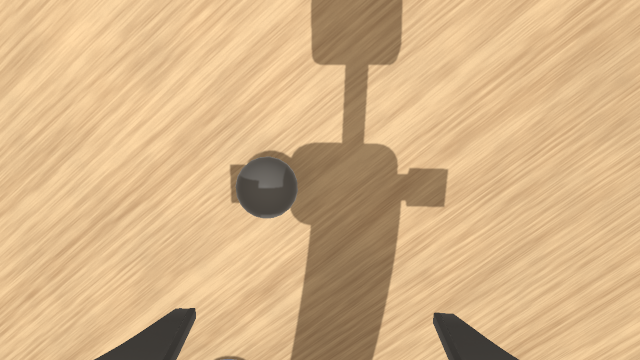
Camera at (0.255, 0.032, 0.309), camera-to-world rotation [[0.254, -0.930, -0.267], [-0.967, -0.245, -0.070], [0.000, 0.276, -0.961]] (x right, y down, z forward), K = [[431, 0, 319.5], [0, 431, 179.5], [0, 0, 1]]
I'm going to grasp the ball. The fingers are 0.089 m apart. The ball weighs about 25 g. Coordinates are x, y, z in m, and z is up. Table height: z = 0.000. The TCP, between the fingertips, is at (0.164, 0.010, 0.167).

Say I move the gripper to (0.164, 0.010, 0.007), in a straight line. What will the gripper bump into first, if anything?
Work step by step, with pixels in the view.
Path of the gripper's tip: (314, 315) to (317, 188)
Height above the table: 0.167 m to 0.007 m
After 0.127 m, a finger hits the ball at (248, 199).
Answer: The ball
